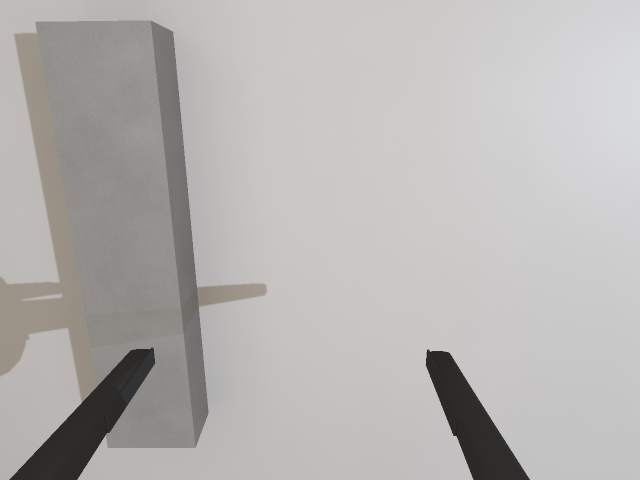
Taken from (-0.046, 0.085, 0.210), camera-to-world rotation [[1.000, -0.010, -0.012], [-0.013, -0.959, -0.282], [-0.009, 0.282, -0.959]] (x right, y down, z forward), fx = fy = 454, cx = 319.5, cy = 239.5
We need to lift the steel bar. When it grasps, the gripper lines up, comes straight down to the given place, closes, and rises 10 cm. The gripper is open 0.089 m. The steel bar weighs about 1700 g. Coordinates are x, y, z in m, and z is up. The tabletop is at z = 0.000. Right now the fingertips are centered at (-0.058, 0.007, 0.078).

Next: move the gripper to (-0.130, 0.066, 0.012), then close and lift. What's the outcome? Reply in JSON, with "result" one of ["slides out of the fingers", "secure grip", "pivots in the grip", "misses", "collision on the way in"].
{"result": "pivots in the grip"}
